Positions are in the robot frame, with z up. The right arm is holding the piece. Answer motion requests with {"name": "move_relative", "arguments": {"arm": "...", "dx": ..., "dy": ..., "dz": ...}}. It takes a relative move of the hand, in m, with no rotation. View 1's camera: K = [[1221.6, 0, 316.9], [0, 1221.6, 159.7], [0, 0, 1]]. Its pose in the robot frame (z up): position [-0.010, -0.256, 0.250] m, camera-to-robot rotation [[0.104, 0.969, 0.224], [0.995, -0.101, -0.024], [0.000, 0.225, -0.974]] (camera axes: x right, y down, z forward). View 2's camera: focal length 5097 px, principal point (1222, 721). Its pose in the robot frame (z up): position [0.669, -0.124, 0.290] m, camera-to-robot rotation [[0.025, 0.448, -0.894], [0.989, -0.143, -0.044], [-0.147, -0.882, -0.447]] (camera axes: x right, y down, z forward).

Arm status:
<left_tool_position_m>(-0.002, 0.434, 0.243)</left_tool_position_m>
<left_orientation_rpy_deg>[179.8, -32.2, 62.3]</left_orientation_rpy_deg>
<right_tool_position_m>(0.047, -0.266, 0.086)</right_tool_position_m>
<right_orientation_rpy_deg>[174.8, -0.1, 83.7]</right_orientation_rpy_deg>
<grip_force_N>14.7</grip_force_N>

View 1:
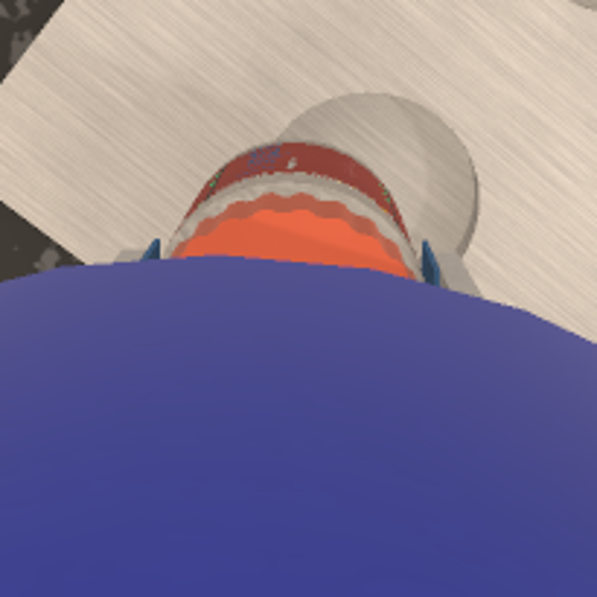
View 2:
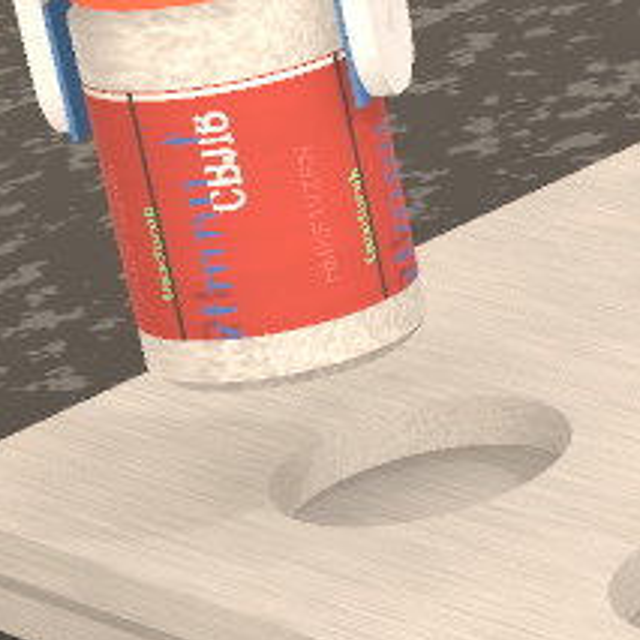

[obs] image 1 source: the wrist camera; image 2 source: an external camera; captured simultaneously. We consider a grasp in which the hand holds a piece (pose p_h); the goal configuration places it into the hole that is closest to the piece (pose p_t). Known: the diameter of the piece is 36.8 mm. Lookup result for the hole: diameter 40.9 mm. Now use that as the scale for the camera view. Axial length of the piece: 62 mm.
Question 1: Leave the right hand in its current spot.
{"name": "move_relative", "arguments": {"arm": "right", "dx": 0.000, "dy": 0.000, "dz": 0.000}}
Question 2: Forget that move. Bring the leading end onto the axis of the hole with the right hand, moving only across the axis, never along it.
{"name": "move_relative", "arguments": {"arm": "right", "dx": -0.001, "dy": 0.013, "dz": 0.000}}
